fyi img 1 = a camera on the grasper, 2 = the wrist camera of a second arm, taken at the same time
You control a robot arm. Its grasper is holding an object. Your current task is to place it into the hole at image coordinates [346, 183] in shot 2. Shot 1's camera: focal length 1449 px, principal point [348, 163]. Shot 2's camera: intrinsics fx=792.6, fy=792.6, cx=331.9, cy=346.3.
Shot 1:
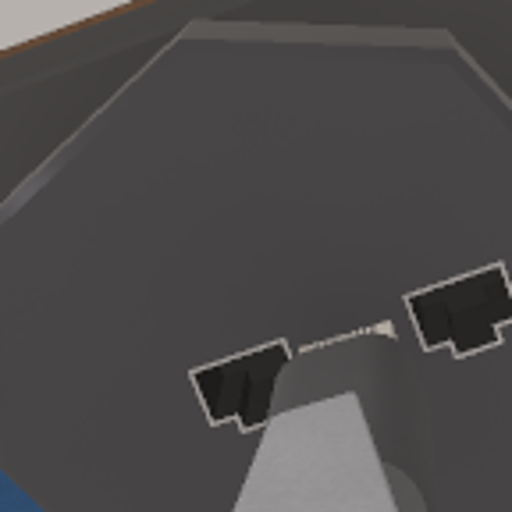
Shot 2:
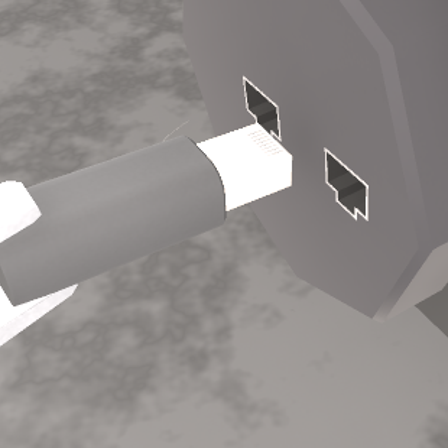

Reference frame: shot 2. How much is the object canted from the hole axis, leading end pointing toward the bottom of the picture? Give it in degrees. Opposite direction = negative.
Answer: +3
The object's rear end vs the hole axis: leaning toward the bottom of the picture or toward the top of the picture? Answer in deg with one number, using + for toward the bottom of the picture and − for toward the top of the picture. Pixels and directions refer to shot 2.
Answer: -3
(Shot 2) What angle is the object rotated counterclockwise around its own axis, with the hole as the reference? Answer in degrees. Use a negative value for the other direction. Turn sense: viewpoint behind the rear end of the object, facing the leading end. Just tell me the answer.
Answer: -3
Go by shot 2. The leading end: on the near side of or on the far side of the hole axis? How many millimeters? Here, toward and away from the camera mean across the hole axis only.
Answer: Far side, 10.1 mm
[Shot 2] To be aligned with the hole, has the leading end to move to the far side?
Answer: No
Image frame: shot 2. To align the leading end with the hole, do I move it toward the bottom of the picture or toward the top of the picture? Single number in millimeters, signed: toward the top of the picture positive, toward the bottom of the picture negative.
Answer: -10.1
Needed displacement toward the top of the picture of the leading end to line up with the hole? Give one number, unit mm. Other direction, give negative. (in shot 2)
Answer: -10.1
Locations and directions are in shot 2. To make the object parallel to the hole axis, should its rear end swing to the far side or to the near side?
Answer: Far side
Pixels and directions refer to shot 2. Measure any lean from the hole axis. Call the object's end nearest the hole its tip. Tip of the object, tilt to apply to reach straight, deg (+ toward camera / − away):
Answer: 3°
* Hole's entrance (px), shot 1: [463, 307]
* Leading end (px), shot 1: [353, 358]
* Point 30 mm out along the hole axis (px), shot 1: [484, 403]
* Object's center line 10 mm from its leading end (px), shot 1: [352, 384]
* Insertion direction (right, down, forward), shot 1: [0.00, -0.24, 0.97]
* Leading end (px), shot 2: [275, 153]
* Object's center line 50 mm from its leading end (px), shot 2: [11, 251]
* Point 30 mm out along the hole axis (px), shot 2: [199, 253]
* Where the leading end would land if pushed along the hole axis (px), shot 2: [302, 142]
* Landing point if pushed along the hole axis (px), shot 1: [353, 341]
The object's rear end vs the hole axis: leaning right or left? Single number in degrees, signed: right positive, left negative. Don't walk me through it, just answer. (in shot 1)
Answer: -1
